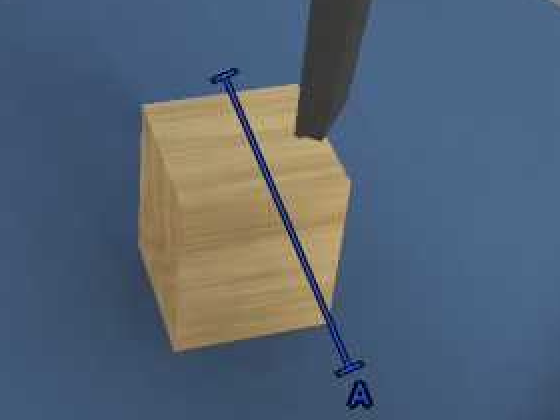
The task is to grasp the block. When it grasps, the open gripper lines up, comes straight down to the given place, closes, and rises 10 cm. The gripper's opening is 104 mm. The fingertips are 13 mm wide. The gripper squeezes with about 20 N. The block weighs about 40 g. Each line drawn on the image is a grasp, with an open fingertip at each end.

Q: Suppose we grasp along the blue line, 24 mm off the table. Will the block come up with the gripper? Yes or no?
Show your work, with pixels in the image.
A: Open fingertips: (224, 75) and (349, 369)
Way in: clear.
The fingers overlap it by 22 mm from their tips.
Width at the pads: 36 mm
Once gripped, the pads press on it head-on.
Weight: about 40 g
Center of mass: (236, 216), 11 mm horizontally from the middle of where it's gripped
The pads can hold that.
Answer: Yes
